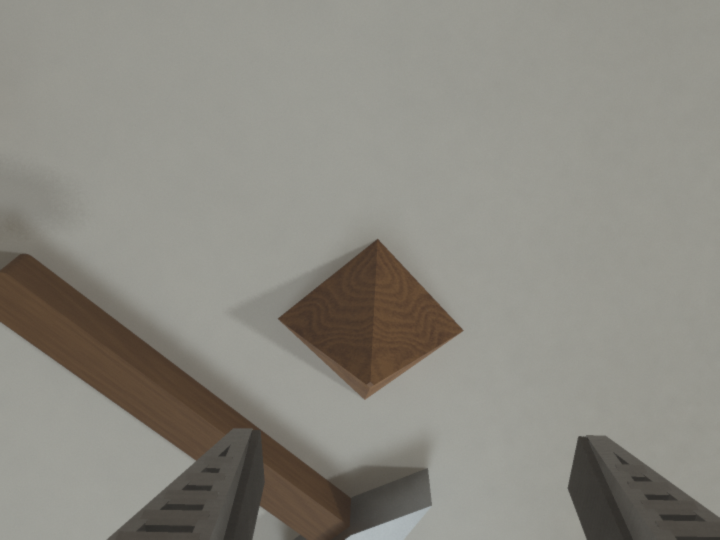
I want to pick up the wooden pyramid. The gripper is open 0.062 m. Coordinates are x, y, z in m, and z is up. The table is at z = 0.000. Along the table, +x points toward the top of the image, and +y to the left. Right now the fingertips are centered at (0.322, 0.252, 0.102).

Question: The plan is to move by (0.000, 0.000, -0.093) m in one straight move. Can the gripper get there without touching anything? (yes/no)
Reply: yes

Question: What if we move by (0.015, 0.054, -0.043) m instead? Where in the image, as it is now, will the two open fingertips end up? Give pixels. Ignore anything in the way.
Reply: (76, 288) and (319, 292)
